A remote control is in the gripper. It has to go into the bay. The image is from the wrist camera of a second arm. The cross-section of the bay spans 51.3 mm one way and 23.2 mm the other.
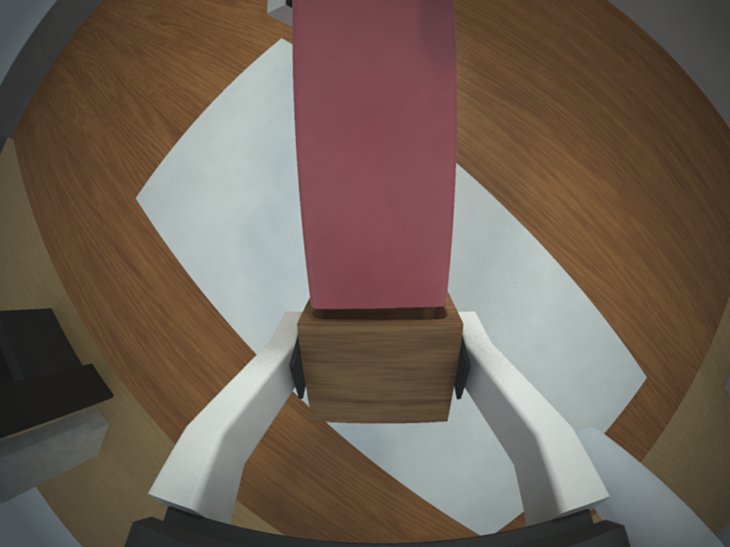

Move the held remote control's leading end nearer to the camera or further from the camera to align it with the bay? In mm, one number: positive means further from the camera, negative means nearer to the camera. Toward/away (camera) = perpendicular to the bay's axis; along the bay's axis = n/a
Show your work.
Tip at [378, 295], bay at [380, 305]
Gap along the axis ≈ 7.7 mm
Pushed straight in, it lands at [378, 314]
Its miss has a component of 8.7 px nearer to the camera
Scale that way ≈ 1.15 px/mm
Offset = 8.7 / 1.15 = 7.6 mm
Answer: 7.6
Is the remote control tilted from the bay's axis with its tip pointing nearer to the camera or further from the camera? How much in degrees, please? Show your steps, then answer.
If it were straight, the remote control would be seen about 66° from end-on
It's seen about 61° from end-on
Its rear end leans 66 - 61 = 5° nearer to the camera, so its tip points further from the camera
Answer: Further, 5 deg
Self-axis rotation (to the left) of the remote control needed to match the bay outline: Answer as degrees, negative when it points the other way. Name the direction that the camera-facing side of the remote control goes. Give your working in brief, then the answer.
Across its tip, its midline runs from [316, 296] to [440, 294]
Matched to the bay, that would run from [316, 295] to [440, 294]
So it's rolled about 1° to the right
Answer: 1
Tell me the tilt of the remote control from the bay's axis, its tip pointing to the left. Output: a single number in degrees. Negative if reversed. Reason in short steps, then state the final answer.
Tip at [378, 295]
50 mm back along its center line: [376, 155]
If it were straight, that would be at [377, 155]
The difference has a component of 1.4 px to the left
At about 3.1 px/mm, that's 1.4 / 3.1 = 0.5 mm
Its rear end leans asin(0.5 / 50) = 1° that way, so its tip points to the right
Answer: -1
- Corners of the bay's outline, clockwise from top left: [321, 293], [438, 293], [449, 318], [311, 318]
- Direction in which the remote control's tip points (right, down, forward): [0.02, 0.91, 0.41]
